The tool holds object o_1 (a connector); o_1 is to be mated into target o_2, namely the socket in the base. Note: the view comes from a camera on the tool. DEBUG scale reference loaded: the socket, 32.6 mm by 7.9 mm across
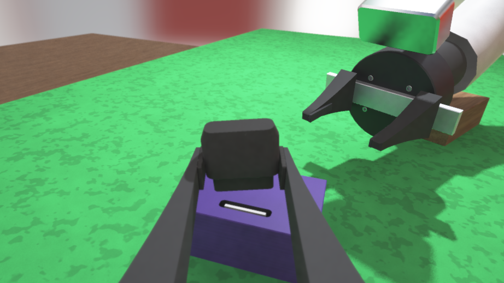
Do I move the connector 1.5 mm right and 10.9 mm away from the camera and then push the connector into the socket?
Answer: Not yet. Swing the connector's top 6 degrees right and 9 degrees away from the camera, pivoting on its lower end. Twist it 17 degrees clockwise, as seen from its top. Then make that move, and slide it straight in.
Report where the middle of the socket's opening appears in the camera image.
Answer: (245, 208)
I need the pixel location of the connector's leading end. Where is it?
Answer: (243, 186)
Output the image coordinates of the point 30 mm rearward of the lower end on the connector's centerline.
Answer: (240, 139)
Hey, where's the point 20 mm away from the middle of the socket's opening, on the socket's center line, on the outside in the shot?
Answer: (246, 180)
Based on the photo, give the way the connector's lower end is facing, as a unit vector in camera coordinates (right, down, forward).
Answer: [0.07, 0.81, 0.59]
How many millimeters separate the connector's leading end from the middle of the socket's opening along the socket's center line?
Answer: 22.7 mm
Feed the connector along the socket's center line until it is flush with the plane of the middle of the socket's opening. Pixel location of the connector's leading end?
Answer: (241, 219)
